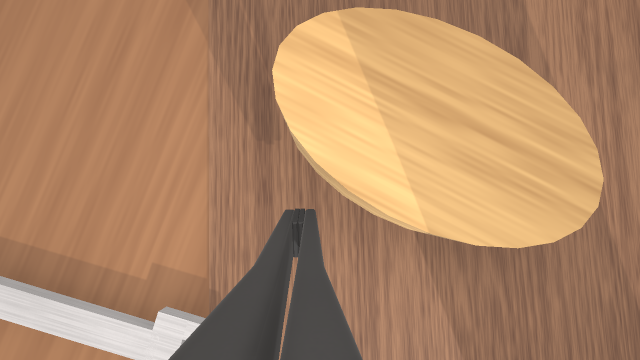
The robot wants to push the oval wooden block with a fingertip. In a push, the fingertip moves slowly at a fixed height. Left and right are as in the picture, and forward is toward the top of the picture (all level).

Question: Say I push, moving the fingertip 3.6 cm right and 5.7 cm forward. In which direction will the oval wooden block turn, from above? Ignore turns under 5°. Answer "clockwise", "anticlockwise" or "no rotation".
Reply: clockwise

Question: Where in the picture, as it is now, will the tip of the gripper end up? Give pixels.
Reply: [381, 97]

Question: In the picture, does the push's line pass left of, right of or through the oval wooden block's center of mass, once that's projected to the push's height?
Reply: Left of it
